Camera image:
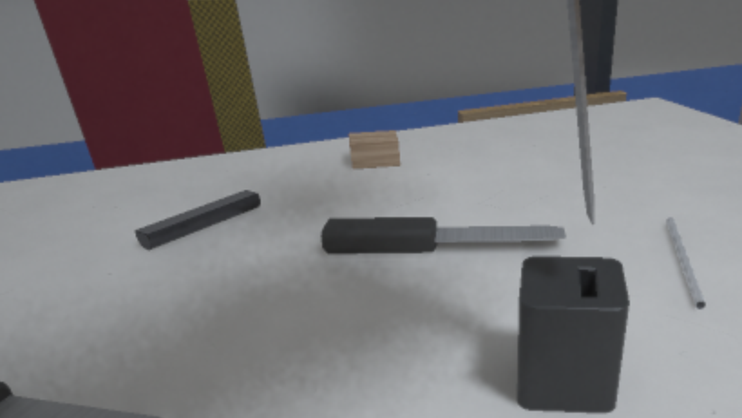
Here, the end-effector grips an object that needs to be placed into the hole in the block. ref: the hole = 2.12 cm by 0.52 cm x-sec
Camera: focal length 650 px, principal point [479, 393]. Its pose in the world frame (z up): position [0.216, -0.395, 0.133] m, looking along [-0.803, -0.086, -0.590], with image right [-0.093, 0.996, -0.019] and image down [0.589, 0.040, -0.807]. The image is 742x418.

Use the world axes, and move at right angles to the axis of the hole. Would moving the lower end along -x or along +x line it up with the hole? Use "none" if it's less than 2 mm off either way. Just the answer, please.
none

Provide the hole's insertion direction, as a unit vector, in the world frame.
[0.00, 0.00, -1.00]

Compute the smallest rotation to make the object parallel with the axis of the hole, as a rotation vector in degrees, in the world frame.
[-9, 6, 0]

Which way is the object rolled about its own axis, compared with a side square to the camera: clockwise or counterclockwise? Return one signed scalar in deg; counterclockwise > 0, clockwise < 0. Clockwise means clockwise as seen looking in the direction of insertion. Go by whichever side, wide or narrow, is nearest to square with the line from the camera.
+6

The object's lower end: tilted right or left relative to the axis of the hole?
right

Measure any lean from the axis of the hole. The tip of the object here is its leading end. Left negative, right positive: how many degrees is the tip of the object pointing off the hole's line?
9°

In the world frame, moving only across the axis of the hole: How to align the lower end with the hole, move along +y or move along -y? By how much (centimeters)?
+y, 0.10 cm

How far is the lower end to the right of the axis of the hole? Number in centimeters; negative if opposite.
-0.10

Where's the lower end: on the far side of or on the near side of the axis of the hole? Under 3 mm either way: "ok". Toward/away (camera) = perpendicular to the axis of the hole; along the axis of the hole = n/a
ok

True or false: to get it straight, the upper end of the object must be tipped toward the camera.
True

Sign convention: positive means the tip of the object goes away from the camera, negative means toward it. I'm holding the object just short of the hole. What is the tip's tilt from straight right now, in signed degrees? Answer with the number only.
-6

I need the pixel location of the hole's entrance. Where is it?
[588, 281]

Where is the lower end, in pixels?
[590, 219]

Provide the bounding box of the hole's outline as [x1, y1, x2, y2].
[579, 267, 597, 296]

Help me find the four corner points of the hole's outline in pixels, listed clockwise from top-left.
[579, 267], [594, 268], [597, 296], [581, 296]

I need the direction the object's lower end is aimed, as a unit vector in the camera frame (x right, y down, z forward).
[0.16, 0.86, 0.48]

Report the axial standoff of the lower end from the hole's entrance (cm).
2.16 cm

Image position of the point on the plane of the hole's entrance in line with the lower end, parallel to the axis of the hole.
[585, 281]

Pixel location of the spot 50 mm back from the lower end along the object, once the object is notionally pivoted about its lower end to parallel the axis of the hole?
[605, 43]
